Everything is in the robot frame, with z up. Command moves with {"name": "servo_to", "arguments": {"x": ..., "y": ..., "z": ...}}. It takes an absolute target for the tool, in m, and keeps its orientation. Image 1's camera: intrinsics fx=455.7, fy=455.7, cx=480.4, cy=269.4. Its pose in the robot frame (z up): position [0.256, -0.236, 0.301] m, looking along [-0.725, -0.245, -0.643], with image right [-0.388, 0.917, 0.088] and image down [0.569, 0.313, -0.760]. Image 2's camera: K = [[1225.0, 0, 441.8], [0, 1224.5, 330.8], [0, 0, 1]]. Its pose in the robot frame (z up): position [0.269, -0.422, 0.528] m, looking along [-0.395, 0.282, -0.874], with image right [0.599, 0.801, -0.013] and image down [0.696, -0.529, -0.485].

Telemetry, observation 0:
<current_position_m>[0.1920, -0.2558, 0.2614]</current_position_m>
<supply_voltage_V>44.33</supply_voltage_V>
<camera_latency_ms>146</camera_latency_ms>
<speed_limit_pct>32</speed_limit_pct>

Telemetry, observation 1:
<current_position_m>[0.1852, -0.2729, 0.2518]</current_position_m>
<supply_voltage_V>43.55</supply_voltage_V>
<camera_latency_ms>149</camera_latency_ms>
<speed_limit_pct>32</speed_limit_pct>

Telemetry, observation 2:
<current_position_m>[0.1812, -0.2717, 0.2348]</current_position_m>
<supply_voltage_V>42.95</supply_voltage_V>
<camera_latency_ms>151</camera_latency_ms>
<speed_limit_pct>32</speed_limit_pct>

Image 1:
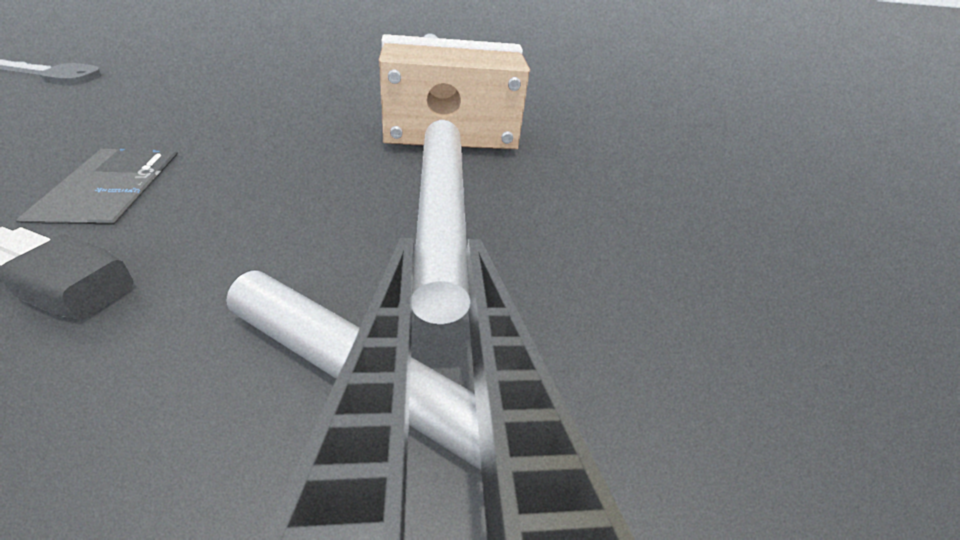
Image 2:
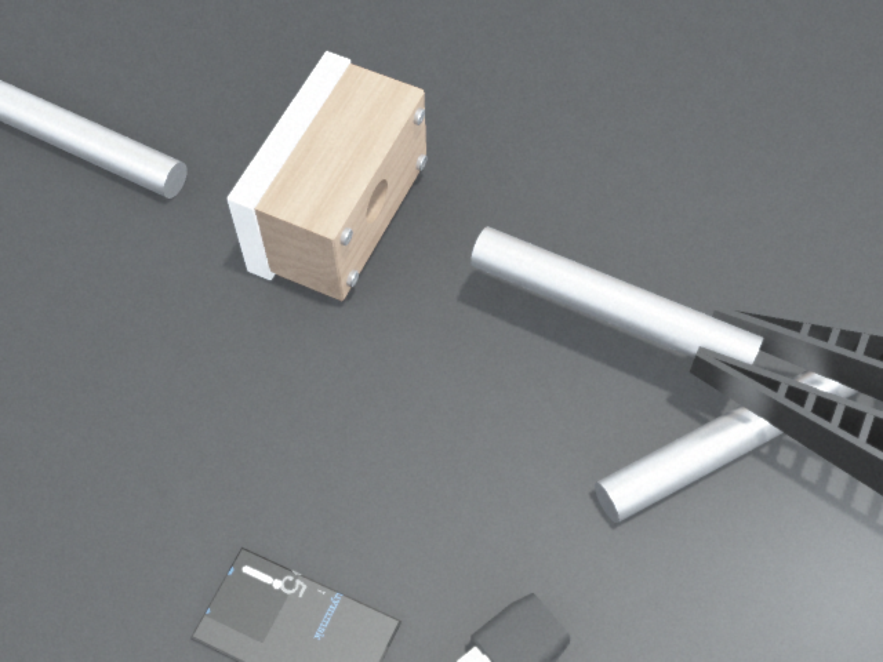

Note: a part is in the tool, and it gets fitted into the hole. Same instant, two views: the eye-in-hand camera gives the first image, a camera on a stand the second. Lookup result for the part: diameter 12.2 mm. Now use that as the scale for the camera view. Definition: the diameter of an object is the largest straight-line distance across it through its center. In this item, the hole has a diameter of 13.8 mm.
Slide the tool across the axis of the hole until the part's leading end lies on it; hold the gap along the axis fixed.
{"name": "servo_to", "arguments": {"x": 0.1806, "y": -0.2706, "z": 0.2353}}
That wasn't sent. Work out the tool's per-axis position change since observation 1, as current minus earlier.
[-0.0040, 0.0012, -0.0170]
